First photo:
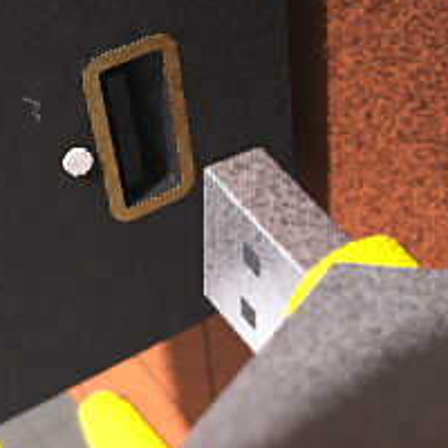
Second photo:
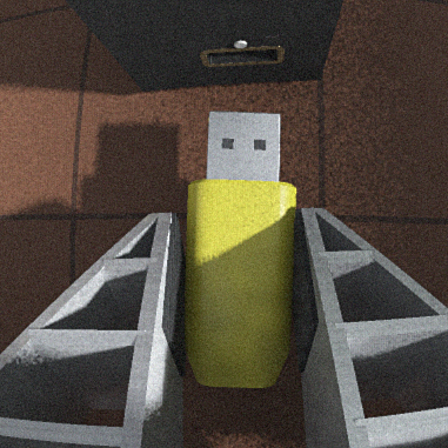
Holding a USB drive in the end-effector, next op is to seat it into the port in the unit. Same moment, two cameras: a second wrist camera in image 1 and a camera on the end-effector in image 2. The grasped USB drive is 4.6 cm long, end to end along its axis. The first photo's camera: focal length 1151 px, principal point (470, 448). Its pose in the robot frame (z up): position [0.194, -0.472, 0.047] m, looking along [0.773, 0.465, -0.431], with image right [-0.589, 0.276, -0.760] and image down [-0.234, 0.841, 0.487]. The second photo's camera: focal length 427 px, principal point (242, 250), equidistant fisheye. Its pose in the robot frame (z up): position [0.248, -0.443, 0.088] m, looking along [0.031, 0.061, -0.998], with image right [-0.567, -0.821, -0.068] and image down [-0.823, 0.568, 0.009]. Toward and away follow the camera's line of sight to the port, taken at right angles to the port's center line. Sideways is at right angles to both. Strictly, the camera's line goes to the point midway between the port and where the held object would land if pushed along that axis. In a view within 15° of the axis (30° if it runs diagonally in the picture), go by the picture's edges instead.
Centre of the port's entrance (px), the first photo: (142, 132)
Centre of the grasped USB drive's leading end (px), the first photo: (229, 221)
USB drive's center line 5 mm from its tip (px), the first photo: (272, 267)
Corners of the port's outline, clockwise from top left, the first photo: (96, 72), (161, 47), (182, 184), (125, 210)
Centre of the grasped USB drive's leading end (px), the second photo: (244, 115)
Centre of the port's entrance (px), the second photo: (242, 56)
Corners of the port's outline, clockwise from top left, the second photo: (205, 53), (277, 48), (277, 60), (209, 64)
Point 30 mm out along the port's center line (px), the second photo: (248, 223)
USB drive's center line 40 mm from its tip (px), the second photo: (236, 349)
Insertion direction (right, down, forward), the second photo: [-0.03, -1.00, -0.01]
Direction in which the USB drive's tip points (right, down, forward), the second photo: [0.03, -1.00, -0.02]
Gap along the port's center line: 0.0113 m
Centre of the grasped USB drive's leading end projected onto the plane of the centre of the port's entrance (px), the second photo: (242, 56)
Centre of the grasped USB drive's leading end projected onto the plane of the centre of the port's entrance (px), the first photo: (142, 132)

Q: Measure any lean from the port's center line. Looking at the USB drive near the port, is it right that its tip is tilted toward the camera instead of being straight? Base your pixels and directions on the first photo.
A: Yes

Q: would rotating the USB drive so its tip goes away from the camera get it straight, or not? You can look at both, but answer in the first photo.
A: yes

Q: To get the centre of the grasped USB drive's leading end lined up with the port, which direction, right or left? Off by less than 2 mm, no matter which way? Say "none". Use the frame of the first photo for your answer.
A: none

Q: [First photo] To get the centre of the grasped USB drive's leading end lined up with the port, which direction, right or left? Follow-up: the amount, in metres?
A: 0.0000 m

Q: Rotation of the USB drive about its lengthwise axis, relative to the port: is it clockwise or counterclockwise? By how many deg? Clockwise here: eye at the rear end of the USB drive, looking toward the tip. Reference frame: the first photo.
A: Clockwise, 4°

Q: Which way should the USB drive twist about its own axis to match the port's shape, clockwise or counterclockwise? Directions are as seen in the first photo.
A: Counterclockwise

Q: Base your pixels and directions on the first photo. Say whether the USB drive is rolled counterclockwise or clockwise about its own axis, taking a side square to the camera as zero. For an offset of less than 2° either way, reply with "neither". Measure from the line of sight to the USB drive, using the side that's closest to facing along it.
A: Clockwise
